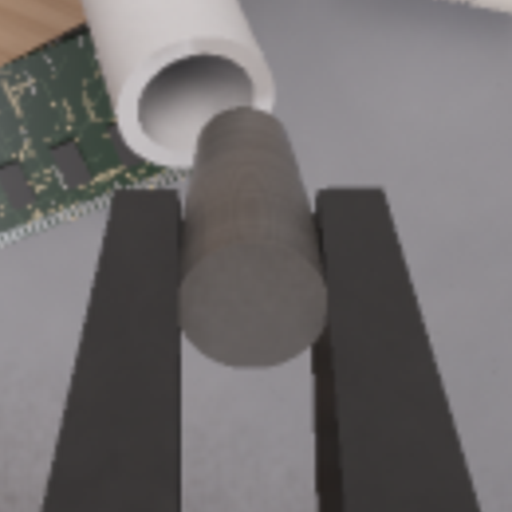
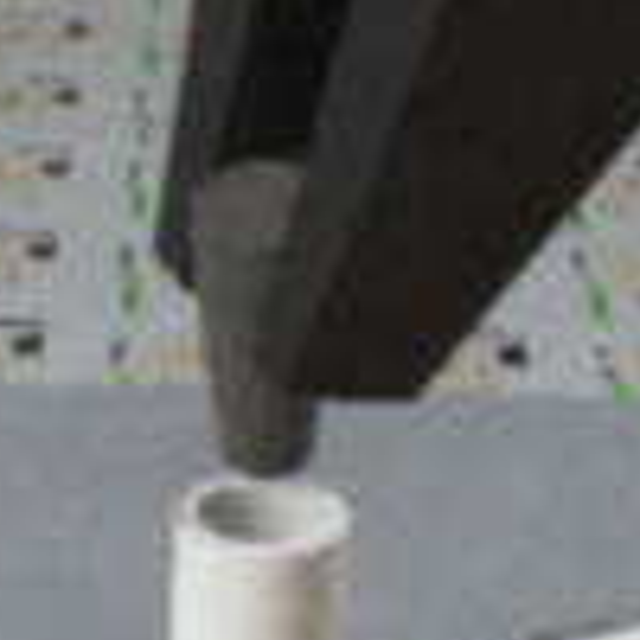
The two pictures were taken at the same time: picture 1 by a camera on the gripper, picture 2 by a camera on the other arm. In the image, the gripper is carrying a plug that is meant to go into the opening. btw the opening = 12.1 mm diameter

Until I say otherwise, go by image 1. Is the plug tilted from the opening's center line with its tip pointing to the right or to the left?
Right
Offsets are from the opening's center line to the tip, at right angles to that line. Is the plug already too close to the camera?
No
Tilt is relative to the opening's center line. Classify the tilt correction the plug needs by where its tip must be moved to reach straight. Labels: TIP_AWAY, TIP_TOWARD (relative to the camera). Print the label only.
TIP_TOWARD
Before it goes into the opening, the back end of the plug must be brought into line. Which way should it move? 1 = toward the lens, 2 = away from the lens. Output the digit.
2
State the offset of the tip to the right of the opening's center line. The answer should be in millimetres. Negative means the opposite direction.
3
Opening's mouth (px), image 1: (196, 104)
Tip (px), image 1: (243, 149)
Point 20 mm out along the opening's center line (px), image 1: (245, 232)
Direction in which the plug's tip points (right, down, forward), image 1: [-0.01, -0.29, 0.96]
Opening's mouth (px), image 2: (261, 513)
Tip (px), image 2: (267, 445)
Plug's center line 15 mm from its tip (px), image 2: (264, 324)
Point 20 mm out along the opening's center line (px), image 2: (268, 318)
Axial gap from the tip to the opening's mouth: 5 mm
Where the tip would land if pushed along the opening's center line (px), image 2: (265, 491)
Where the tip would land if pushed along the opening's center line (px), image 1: (231, 121)
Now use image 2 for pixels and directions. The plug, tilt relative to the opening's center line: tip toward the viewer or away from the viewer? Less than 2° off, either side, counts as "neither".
Away
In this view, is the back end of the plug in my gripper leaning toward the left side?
Yes
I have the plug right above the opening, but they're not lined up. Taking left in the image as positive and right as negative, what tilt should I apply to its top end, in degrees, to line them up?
-2°
